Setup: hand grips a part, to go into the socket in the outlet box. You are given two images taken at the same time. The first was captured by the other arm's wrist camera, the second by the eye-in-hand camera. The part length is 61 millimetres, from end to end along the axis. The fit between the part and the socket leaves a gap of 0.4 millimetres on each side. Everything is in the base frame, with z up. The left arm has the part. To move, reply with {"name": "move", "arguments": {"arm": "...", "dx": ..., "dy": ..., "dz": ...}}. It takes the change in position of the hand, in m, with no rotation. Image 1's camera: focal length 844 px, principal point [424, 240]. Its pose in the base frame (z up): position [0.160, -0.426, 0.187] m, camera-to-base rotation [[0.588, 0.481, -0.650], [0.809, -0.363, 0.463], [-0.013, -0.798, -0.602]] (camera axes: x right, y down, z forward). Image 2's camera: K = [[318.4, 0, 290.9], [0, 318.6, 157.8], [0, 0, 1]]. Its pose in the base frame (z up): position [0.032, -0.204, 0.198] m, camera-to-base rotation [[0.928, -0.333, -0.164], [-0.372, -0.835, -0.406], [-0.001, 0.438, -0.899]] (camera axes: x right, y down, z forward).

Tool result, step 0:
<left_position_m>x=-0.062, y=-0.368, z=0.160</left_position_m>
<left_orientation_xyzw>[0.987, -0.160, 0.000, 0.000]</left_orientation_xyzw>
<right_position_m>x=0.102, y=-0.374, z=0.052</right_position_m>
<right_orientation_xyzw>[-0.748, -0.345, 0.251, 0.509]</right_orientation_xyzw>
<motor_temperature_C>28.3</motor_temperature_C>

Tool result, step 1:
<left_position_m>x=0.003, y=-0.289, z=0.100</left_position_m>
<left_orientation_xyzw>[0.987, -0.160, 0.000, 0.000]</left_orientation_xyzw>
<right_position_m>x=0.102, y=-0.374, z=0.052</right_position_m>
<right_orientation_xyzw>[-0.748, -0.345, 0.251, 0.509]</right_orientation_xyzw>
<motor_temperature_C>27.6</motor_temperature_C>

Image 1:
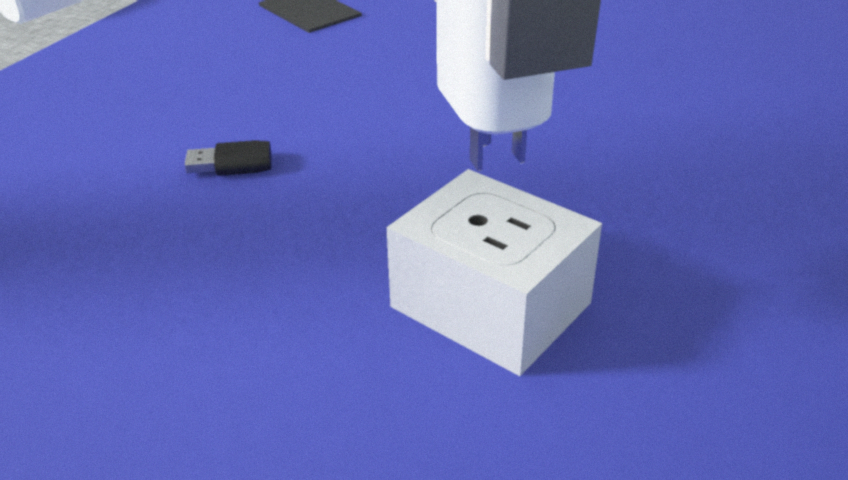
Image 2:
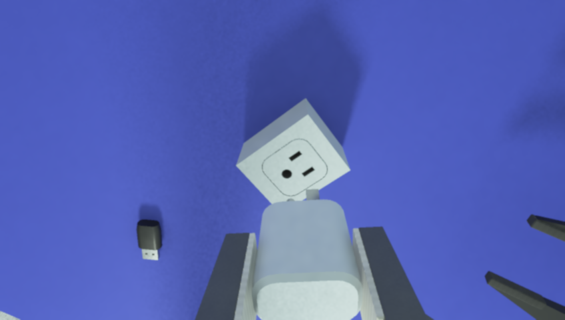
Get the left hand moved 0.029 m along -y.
{"name": "move", "arguments": {"arm": "left", "dx": 0.000, "dy": -0.029, "dz": 0.000}}

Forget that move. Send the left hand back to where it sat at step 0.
{"name": "move", "arguments": {"arm": "left", "dx": -0.065, "dy": -0.079, "dz": 0.060}}
